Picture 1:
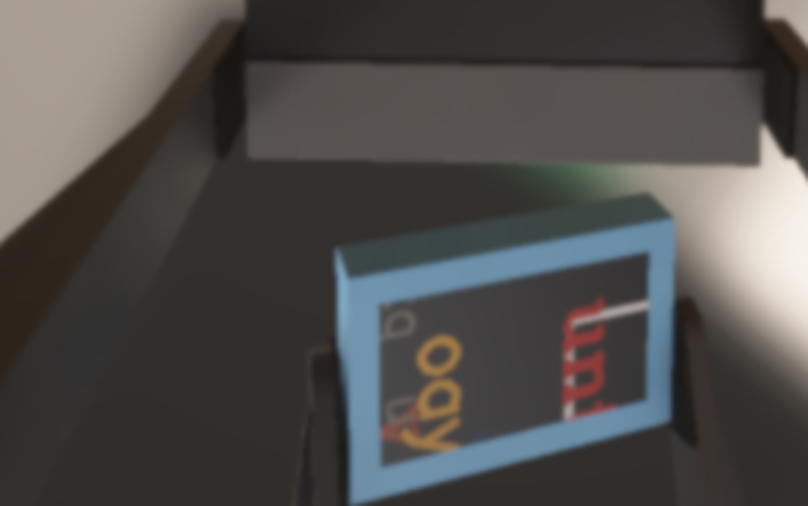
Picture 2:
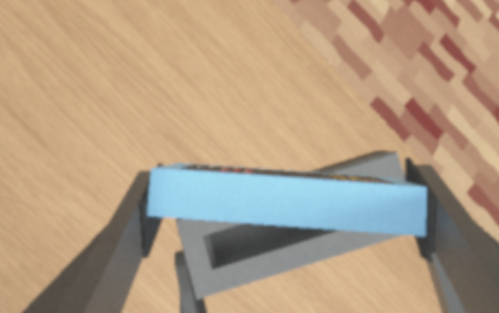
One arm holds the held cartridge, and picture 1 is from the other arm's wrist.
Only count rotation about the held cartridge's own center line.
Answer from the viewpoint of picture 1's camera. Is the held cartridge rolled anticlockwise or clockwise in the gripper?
Anticlockwise
